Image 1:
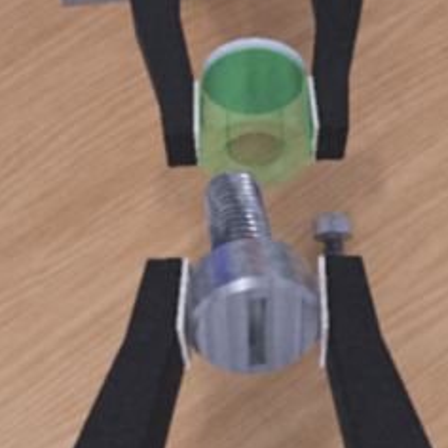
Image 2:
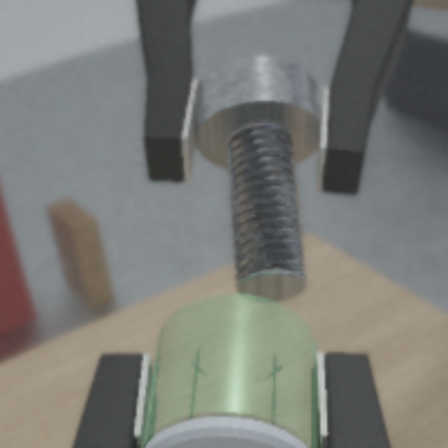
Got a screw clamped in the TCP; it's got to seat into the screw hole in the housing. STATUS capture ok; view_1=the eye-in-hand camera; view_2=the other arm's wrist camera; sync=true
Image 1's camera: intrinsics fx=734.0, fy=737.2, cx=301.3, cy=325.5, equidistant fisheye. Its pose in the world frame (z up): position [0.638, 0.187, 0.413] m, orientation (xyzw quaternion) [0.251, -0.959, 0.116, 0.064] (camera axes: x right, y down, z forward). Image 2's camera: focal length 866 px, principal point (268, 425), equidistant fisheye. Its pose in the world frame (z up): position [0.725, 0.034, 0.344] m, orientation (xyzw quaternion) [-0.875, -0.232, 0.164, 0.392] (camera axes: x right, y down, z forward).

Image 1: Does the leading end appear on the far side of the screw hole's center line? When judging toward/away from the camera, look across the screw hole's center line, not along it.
No

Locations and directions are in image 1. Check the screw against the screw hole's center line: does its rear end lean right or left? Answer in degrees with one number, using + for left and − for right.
-6

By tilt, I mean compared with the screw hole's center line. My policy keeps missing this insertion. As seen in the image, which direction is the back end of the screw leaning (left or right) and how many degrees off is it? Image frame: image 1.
Right, 6 degrees

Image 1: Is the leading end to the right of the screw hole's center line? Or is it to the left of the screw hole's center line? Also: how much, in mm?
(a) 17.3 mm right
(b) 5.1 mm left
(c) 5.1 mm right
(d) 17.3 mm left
b

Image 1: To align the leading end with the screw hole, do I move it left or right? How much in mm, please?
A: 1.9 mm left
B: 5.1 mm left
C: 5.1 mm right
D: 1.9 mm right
C

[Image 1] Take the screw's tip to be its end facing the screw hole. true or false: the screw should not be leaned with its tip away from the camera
true
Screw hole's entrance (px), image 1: (255, 156)
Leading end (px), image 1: (232, 193)
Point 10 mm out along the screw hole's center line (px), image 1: (257, 194)
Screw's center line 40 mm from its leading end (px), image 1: (257, 330)
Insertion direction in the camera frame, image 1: [-0.06, -0.92, 0.40]
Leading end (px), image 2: (271, 289)
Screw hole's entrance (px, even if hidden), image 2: (236, 350)
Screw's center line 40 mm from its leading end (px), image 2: (256, 94)
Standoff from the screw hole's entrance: 11.2 mm
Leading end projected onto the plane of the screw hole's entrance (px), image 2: (269, 340)
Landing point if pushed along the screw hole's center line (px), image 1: (232, 149)
